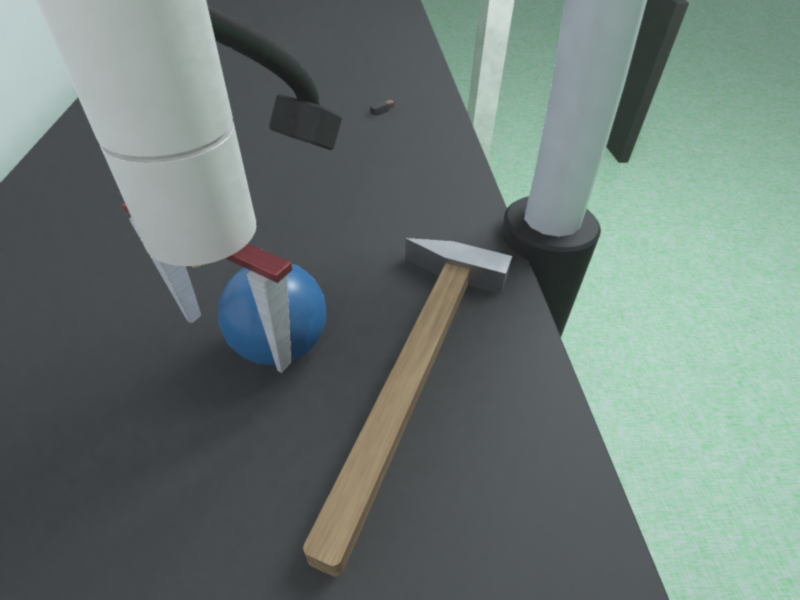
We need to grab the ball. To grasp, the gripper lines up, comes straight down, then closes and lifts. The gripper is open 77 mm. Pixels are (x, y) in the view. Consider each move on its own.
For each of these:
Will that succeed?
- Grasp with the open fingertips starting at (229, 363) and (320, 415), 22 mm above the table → No.
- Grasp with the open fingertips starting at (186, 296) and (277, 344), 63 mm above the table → No.
